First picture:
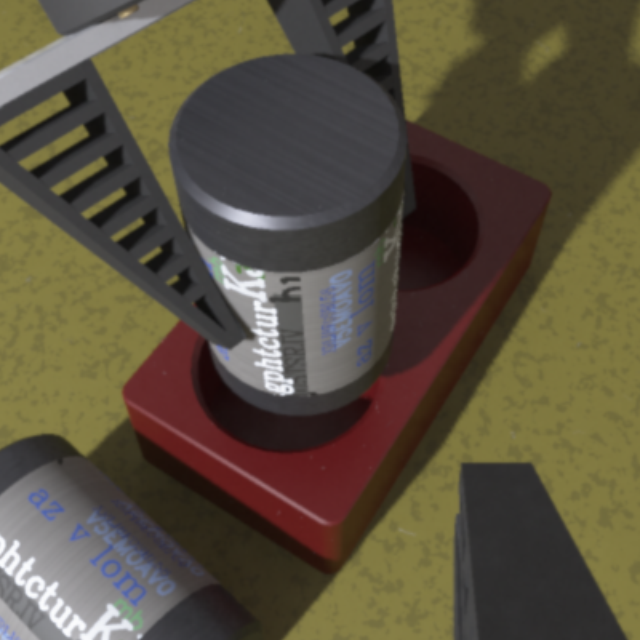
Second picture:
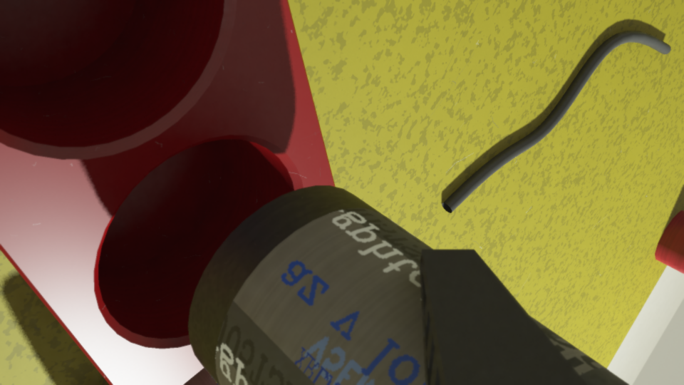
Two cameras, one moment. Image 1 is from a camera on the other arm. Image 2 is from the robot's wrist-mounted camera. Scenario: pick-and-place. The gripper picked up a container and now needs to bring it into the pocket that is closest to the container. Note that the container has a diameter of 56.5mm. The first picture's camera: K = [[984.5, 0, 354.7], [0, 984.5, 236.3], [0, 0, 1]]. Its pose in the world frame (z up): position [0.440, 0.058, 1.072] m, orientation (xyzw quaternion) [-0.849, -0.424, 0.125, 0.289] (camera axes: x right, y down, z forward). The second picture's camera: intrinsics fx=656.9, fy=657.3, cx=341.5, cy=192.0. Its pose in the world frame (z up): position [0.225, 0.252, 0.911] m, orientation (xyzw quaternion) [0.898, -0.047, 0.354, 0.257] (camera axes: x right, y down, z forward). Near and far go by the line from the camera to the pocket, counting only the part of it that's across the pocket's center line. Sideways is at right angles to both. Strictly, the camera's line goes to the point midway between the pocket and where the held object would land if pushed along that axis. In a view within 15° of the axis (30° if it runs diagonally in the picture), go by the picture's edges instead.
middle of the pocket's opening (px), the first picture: (289,361)
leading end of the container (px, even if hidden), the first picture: (302,336)
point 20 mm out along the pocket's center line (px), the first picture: (288,330)
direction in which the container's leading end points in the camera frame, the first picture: [-0.01, 0.60, 0.80]
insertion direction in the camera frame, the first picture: [-0.03, 0.60, 0.80]
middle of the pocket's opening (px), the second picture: (211,246)
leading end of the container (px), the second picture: (284,281)
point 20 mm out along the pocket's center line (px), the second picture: (253,284)
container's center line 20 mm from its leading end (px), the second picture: (333,326)
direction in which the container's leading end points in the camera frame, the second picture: [-0.64, -0.45, 0.62]
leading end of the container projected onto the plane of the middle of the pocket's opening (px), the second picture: (231,236)
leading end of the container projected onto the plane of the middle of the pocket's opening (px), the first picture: (303,374)

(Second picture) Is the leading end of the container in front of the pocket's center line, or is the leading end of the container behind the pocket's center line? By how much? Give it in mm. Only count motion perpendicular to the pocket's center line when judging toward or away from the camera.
3.2 mm behind

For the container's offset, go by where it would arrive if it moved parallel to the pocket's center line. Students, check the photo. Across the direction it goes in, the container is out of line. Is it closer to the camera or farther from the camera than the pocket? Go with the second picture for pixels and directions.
Farther

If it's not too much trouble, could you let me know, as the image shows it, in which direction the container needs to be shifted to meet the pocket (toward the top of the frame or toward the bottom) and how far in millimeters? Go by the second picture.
Toward the bottom of the frame, 5.6 mm

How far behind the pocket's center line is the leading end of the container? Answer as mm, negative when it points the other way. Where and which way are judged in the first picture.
-4.8
